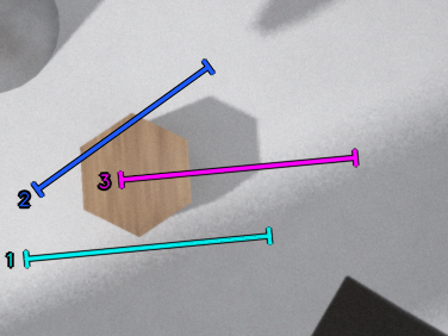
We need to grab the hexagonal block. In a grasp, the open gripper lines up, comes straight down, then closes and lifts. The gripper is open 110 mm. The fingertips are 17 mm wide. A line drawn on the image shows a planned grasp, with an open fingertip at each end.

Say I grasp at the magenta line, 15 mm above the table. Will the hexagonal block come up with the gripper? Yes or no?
No
